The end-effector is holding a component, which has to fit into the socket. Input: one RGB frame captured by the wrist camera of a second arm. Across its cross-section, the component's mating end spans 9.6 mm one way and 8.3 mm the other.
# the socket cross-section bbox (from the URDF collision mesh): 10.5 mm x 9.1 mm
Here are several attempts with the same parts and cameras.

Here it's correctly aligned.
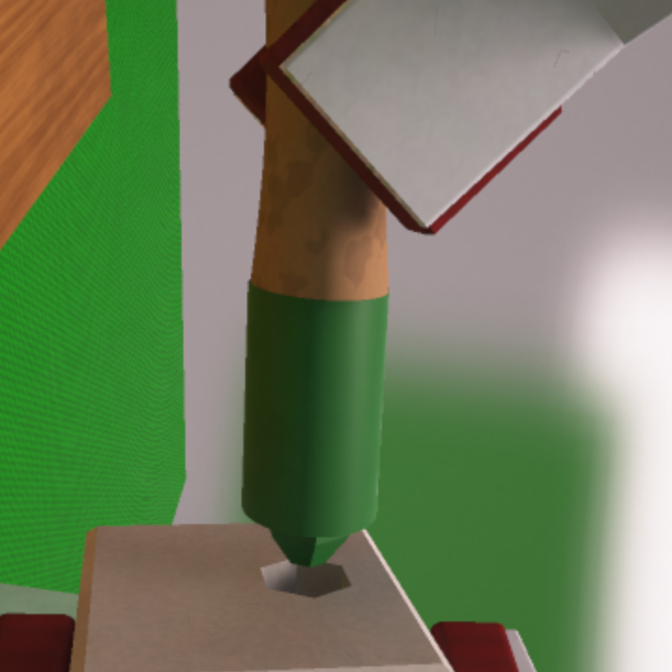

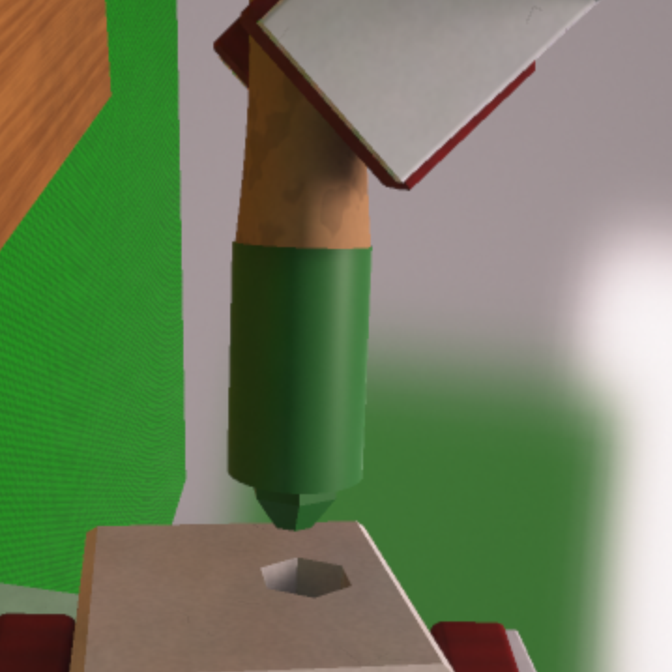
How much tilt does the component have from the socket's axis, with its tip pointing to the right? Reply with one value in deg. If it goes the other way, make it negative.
0.4

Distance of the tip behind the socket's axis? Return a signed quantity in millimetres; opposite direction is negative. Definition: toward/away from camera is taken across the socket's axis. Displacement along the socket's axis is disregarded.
-0.4

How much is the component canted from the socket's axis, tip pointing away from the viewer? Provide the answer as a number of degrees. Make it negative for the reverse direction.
-3.0

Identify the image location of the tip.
(292, 524)

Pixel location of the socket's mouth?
(305, 576)

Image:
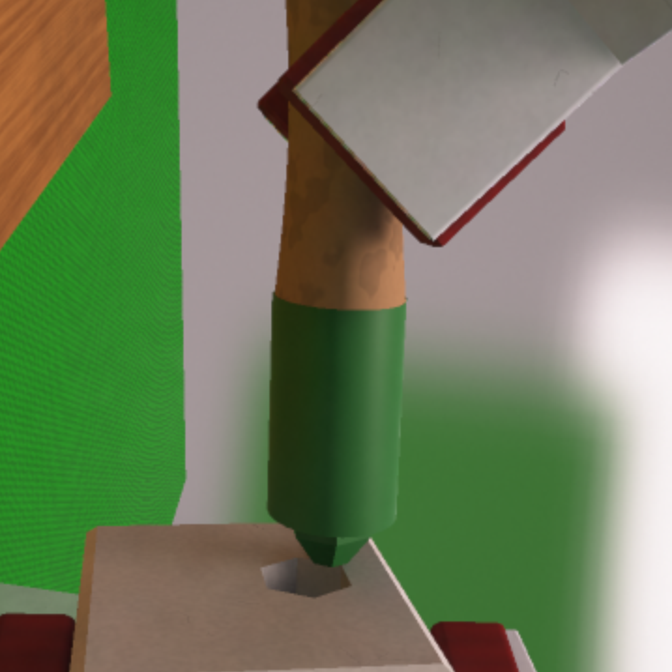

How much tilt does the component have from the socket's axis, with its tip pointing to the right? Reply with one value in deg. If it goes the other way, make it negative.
0.6

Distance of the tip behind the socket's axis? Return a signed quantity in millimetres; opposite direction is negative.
4.1

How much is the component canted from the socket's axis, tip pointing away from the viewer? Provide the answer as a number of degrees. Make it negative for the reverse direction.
-0.9

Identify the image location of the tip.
(329, 559)

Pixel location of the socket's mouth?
(305, 576)

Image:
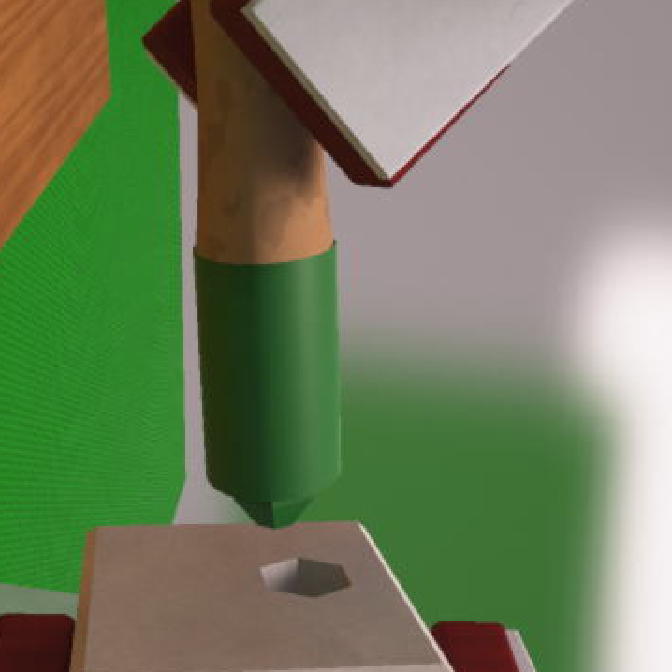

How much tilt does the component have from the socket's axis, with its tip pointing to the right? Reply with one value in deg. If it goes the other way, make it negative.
4.0

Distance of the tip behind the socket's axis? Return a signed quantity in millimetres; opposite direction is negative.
0.2

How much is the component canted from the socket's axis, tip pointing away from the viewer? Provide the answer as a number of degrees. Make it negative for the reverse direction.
3.8

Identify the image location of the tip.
(275, 520)

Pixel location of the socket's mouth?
(305, 576)

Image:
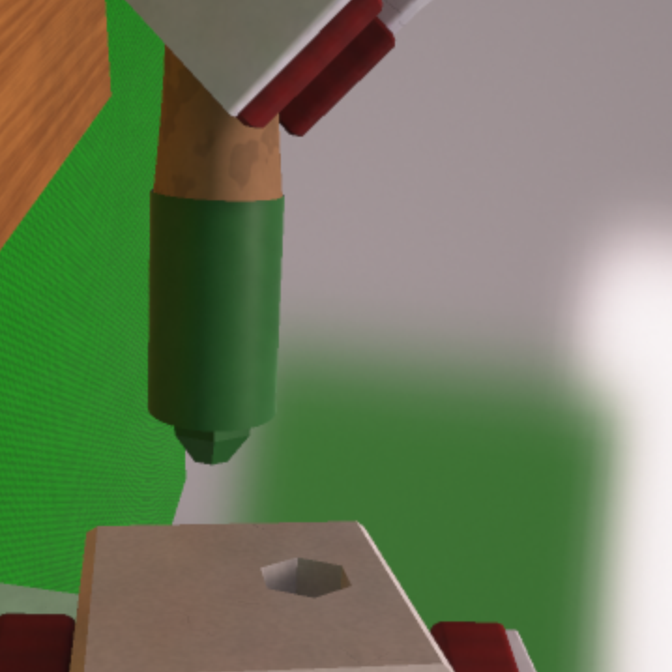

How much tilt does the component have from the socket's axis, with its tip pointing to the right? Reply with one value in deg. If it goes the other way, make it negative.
-0.3

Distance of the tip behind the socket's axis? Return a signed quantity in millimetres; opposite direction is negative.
7.2

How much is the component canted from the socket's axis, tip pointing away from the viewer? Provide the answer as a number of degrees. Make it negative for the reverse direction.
1.6

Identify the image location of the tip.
(210, 458)

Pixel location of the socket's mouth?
(305, 576)

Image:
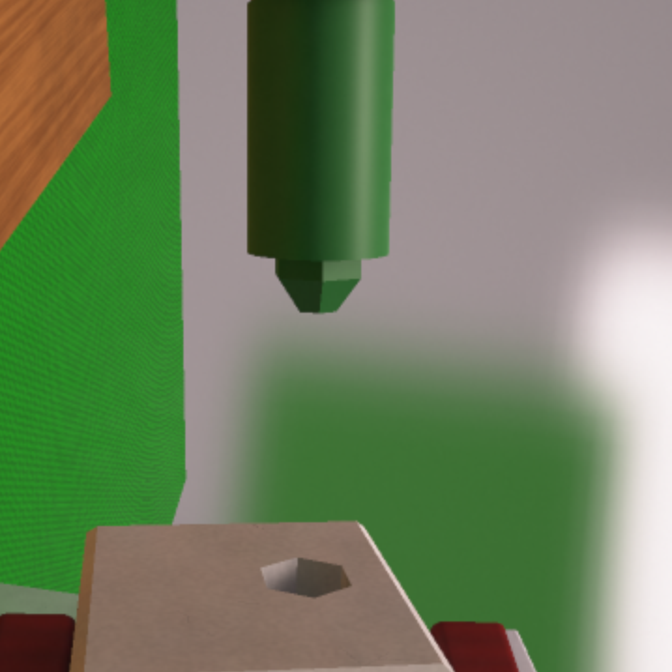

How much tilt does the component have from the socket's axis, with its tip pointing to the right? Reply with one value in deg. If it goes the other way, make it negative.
1.8

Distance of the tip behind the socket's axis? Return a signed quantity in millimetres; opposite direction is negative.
0.0

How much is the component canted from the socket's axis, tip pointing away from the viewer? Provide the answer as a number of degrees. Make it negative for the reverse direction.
-0.2

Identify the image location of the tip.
(316, 310)

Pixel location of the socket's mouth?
(305, 576)

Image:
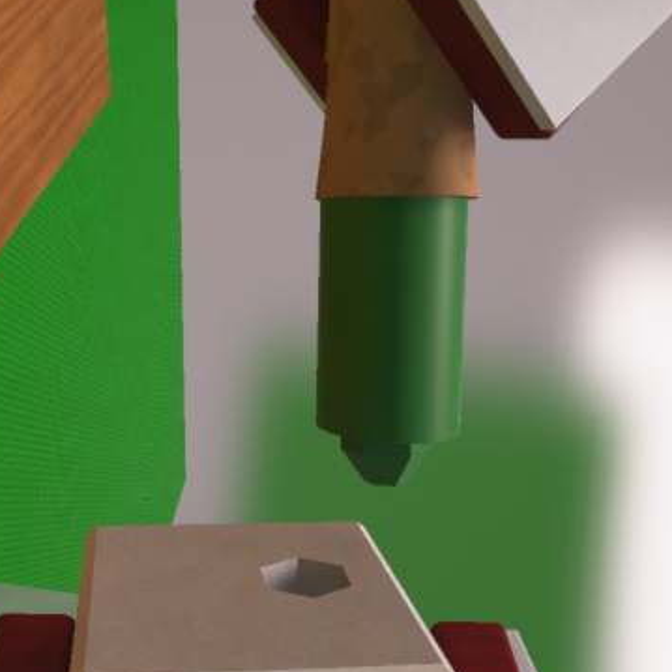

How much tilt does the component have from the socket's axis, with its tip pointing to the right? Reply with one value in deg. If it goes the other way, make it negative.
1.4

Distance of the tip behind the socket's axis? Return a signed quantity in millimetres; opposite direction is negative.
1.4

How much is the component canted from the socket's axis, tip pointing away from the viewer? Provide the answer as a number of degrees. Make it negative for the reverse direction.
-4.3

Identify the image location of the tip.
(384, 481)

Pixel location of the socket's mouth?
(305, 576)

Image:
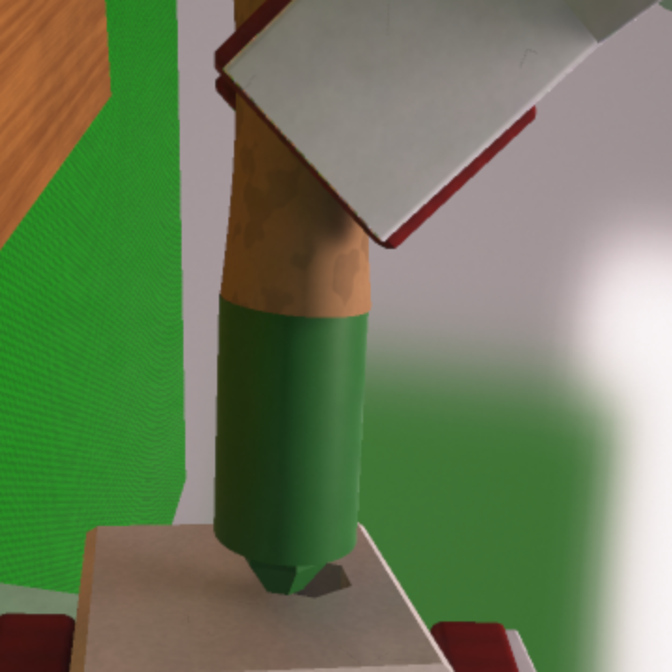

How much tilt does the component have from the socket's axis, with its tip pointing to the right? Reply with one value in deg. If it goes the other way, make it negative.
0.0

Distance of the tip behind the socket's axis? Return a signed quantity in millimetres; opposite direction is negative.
-5.4

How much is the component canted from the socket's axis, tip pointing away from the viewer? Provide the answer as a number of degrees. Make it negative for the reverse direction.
0.0

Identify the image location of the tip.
(282, 586)

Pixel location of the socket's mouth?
(305, 576)
